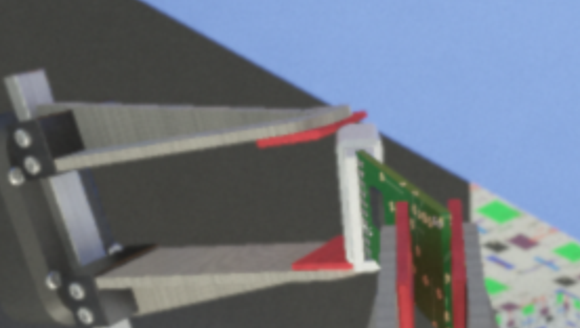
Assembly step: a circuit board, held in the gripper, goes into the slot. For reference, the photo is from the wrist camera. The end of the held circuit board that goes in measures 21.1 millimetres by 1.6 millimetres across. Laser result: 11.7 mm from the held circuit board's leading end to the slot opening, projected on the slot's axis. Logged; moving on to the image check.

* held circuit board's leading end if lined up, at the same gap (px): (366, 234)
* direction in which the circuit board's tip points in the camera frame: [-0.32, -0.33, 0.89]
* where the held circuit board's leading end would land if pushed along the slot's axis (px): (362, 183)
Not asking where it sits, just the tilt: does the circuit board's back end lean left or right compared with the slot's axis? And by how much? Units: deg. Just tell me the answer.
right, 16 deg
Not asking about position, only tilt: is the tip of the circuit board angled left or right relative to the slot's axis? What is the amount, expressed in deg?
left, 16 deg
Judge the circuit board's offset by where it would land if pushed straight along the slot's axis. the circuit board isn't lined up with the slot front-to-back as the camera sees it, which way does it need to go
back, away from the camera
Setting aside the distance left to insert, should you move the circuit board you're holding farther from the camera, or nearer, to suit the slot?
Farther
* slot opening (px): (364, 215)
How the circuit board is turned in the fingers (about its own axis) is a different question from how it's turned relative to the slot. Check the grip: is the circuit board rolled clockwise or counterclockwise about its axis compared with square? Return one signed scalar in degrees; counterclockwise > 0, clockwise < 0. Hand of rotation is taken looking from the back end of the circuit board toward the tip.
2
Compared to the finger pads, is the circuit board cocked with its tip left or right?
left
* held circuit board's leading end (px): (364, 201)
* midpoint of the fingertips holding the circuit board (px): (430, 247)
